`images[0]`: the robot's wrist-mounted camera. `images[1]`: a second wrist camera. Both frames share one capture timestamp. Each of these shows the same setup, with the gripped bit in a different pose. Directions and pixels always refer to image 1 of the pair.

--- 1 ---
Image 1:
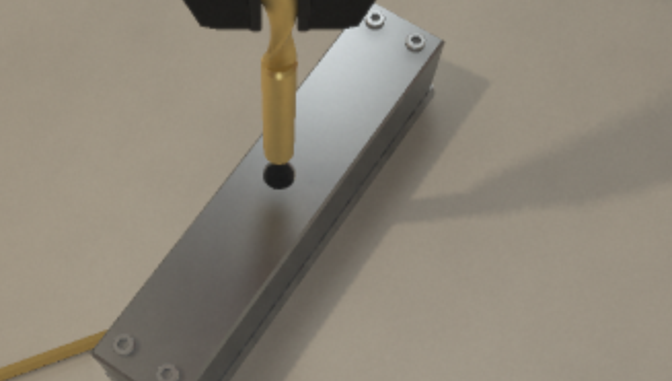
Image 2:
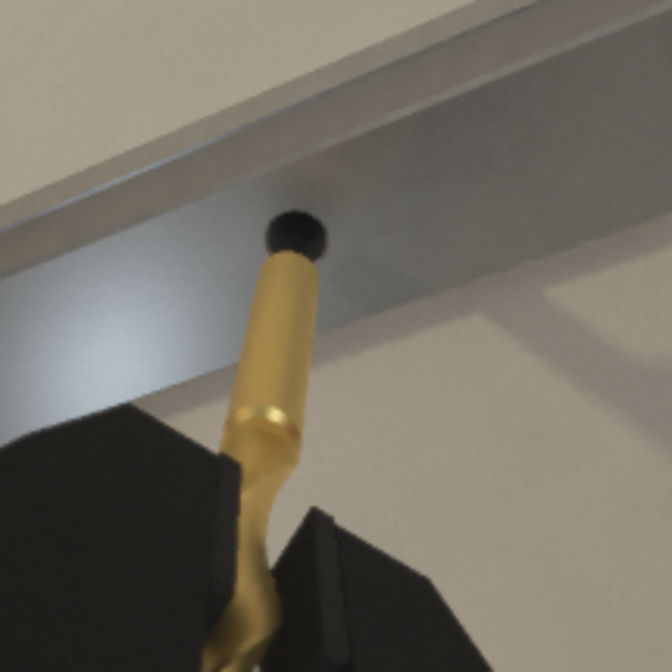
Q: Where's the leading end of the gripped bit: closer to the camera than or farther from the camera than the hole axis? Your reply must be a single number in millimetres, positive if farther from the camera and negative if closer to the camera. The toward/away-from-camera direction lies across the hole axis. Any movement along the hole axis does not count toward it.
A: 0.0
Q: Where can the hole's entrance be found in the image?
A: [279, 174]
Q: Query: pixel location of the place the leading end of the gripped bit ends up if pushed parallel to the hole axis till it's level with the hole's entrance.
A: [278, 174]

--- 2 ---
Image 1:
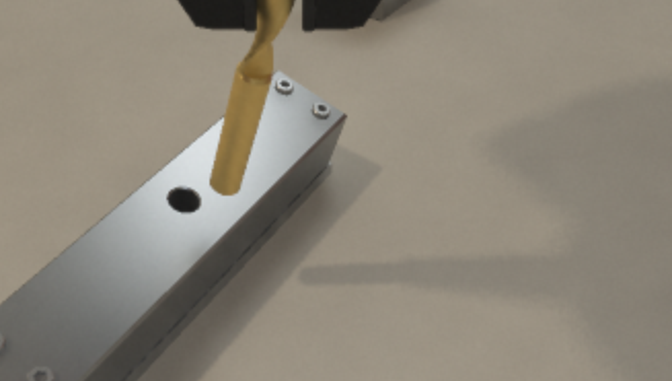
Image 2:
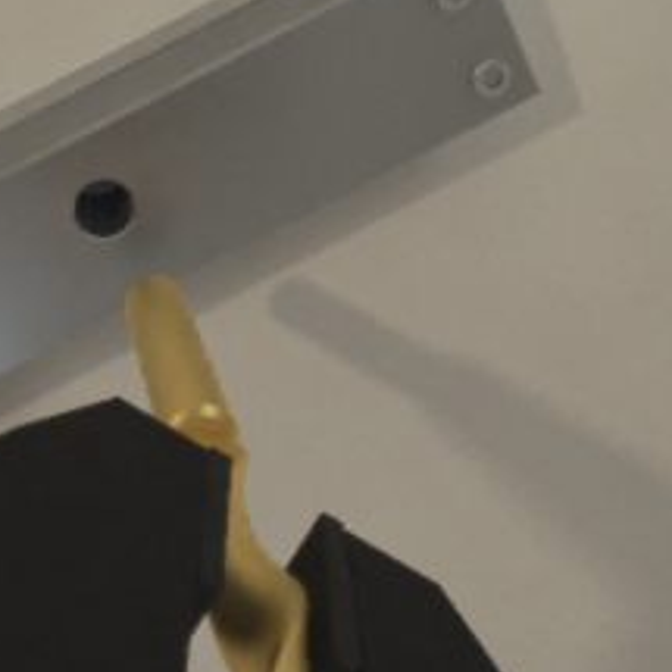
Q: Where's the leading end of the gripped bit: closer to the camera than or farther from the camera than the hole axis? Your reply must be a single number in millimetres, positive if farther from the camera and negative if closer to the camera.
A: -3.1
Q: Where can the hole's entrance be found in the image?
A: [184, 199]
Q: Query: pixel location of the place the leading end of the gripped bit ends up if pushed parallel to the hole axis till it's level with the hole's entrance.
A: [217, 217]

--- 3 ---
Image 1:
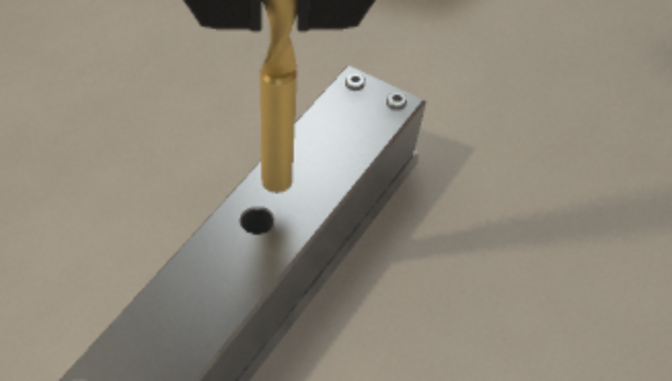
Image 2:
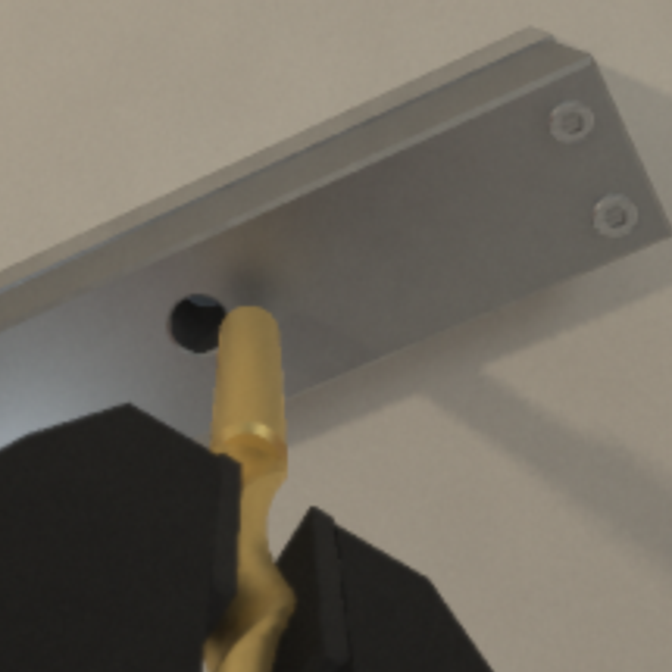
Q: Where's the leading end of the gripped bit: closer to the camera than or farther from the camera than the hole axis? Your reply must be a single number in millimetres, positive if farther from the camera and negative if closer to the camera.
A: +4.5
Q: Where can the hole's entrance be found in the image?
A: [257, 220]
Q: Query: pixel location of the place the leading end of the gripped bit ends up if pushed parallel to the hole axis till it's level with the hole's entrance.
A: [277, 203]

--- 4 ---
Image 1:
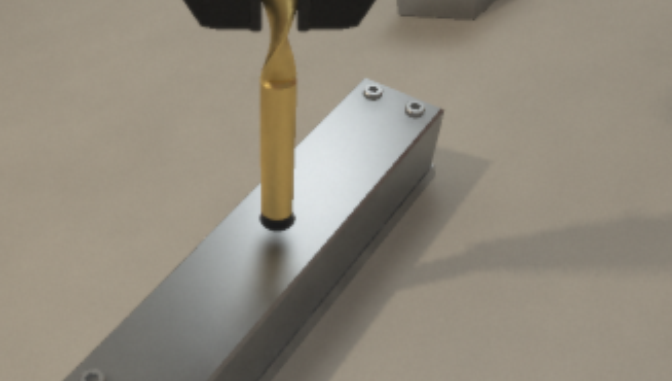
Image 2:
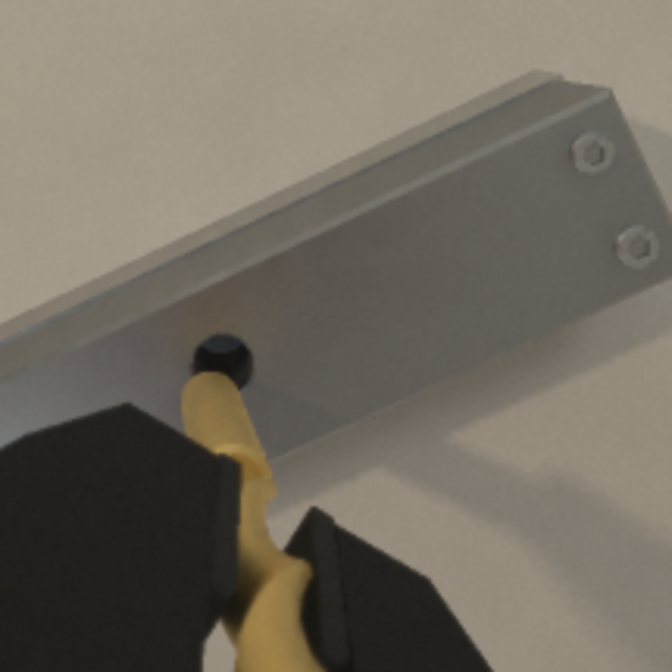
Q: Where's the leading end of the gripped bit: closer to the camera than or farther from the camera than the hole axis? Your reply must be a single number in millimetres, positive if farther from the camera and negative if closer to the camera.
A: -2.8
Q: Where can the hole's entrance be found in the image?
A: [277, 218]
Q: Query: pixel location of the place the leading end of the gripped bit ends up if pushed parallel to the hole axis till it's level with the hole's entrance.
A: [276, 227]

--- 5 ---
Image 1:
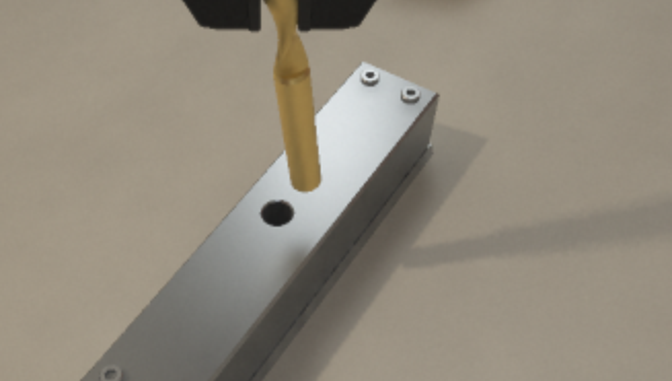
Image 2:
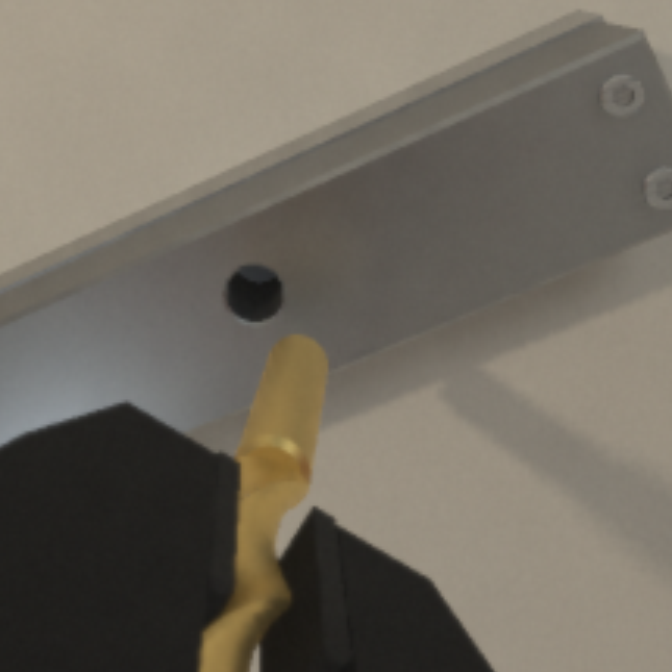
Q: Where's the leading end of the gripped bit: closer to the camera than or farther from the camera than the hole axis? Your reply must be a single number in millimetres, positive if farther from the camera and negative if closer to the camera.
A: -0.9
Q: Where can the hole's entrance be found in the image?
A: [277, 212]
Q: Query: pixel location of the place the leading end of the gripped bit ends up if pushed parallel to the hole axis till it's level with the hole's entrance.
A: [306, 215]
